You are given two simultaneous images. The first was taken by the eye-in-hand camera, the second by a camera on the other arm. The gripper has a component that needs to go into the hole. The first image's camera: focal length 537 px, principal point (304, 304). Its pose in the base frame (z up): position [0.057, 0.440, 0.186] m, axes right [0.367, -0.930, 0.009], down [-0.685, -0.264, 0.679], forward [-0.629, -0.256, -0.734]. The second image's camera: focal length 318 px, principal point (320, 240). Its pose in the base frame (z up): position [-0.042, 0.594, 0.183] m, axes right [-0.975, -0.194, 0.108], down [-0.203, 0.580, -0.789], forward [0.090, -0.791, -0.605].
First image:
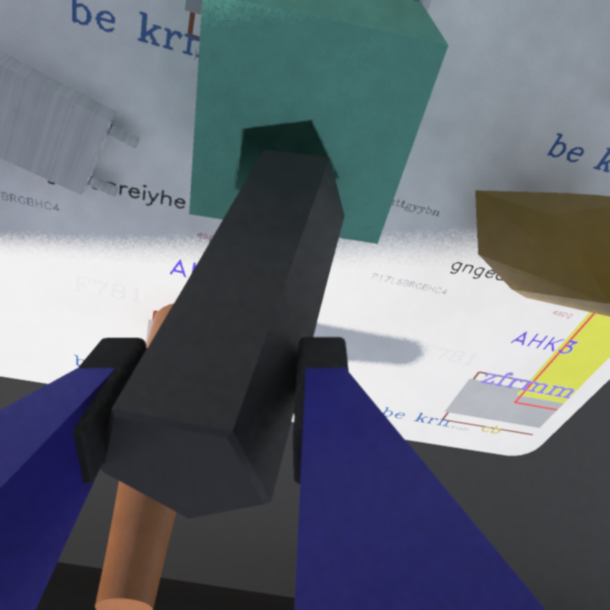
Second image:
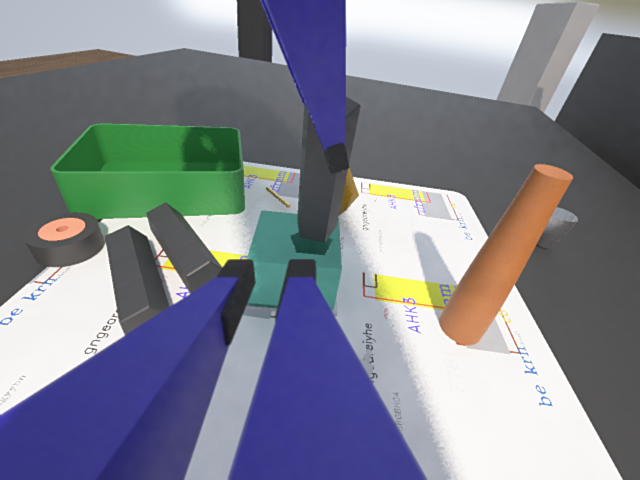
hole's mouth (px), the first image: (283, 168)
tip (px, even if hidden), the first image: (295, 193)
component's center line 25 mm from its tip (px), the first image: (275, 241)
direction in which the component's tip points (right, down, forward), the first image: [0.19, -0.63, 0.75]
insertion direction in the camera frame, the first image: [-0.01, -0.68, 0.73]
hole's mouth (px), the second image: (311, 241)
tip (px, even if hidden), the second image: (315, 228)
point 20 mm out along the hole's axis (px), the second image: (314, 218)
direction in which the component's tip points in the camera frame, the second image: [-0.10, 0.65, 0.75]
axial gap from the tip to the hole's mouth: 9 mm
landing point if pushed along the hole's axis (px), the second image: (314, 238)
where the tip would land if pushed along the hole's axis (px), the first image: (295, 176)

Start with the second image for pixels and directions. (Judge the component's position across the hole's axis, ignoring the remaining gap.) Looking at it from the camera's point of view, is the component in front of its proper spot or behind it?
behind

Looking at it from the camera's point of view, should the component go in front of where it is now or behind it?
front

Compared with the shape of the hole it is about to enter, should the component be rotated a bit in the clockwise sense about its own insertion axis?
No

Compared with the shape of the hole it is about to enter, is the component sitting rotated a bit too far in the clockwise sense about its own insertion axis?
Yes

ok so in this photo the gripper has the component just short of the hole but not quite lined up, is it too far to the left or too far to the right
too far to the right

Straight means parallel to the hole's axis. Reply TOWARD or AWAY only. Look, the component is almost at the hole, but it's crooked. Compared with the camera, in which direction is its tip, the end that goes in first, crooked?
AWAY

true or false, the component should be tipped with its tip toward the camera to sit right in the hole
true

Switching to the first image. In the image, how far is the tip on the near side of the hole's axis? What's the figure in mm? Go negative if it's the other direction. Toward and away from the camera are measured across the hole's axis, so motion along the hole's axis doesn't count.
-2

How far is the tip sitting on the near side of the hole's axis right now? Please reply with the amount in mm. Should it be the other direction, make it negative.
-2

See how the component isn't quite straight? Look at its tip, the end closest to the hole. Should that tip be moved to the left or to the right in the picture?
Left

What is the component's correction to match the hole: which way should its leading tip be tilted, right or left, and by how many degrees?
Left, 11 degrees
